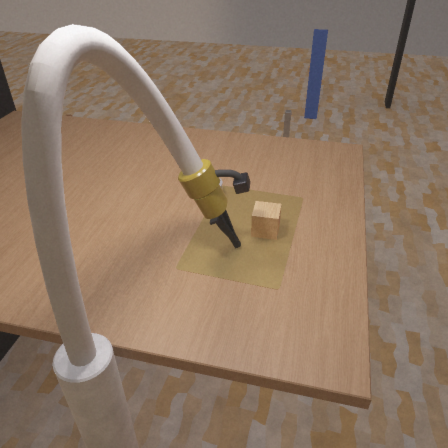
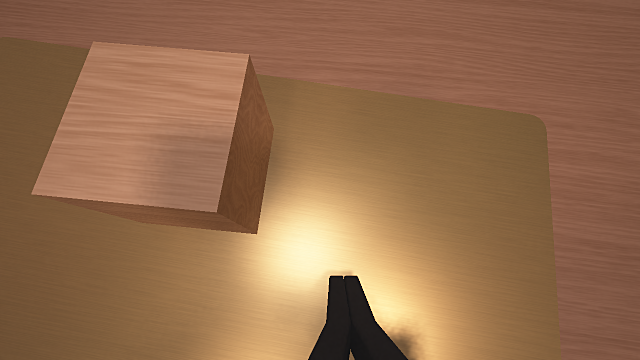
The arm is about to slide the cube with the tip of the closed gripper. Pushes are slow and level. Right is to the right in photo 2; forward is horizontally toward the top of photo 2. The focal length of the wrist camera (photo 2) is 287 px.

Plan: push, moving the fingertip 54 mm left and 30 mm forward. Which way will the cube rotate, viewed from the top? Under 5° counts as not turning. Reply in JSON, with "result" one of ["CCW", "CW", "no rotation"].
{"result": "CW"}

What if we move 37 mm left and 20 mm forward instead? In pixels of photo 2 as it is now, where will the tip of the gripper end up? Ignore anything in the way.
(261, 242)

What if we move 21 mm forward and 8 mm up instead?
(343, 237)
